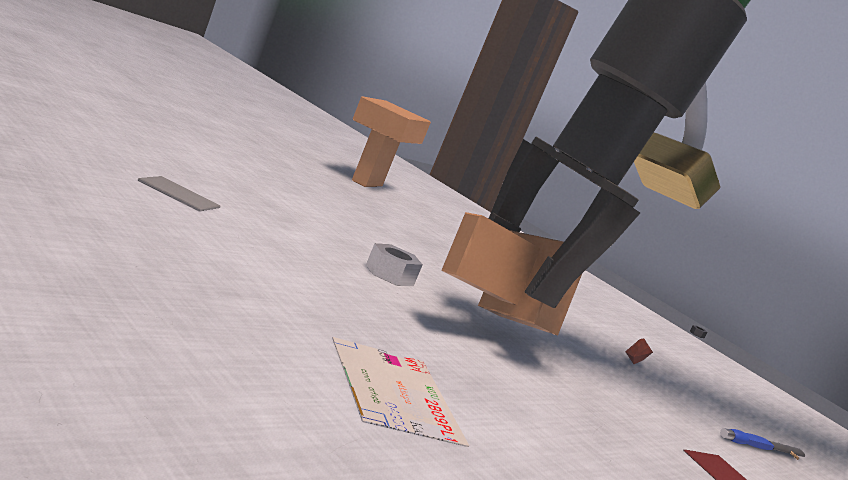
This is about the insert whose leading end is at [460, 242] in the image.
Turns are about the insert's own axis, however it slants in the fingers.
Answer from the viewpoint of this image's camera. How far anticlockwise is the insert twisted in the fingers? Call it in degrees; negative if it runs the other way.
+18
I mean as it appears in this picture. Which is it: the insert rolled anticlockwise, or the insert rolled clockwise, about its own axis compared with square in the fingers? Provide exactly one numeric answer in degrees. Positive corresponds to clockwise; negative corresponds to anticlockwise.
-18
